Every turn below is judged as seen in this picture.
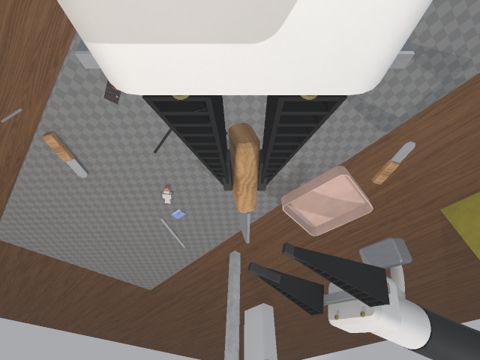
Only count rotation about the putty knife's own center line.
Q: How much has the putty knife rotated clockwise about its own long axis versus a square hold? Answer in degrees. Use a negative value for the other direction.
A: -17.6
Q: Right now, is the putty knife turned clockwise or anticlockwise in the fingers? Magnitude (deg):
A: Anticlockwise, 17.6 degrees
